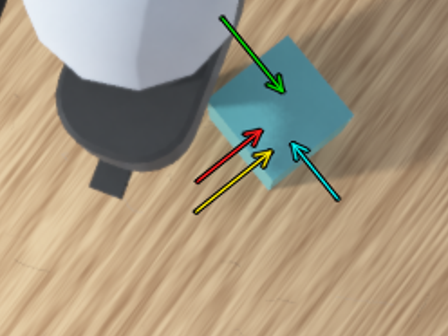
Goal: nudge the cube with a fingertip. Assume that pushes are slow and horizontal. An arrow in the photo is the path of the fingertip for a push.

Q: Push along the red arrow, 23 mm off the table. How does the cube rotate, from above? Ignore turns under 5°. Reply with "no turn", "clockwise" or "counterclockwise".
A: no turn
